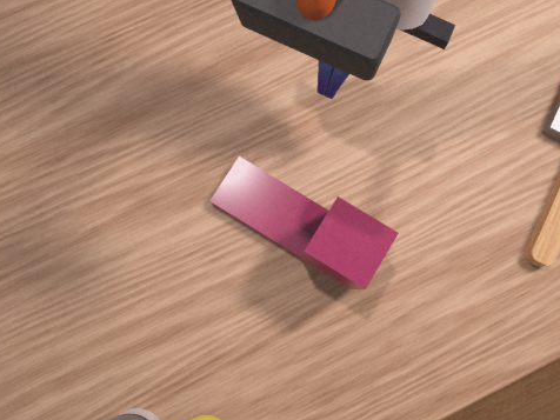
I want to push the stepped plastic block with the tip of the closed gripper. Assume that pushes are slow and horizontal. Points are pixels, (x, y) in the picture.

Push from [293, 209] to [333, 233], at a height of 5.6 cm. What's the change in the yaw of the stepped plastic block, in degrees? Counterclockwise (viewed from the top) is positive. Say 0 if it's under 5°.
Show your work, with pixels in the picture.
In the picture, it goes mostly right.
The center of mass is at [327, 237]. Projected to the push's height, it's at [331, 232].
The push's line passes through the center of mass.
Pushing right, through the center of mass, slides it with almost no turn.
Answer: 0
